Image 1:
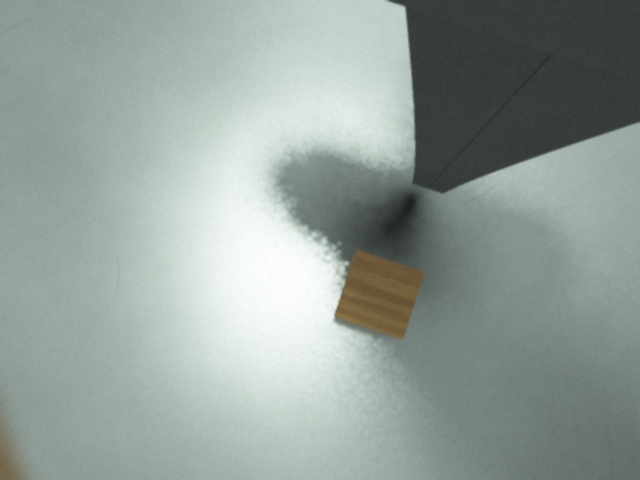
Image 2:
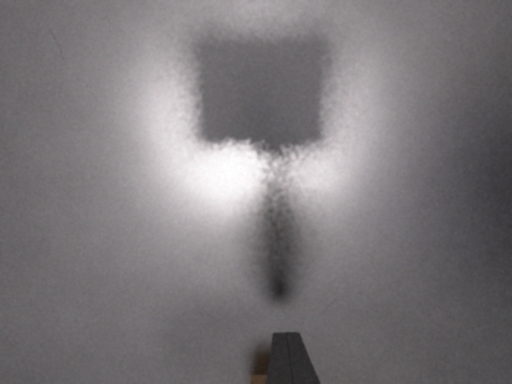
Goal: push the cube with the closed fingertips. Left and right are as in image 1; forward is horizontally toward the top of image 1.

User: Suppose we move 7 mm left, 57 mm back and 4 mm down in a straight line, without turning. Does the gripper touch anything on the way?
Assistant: Yes.
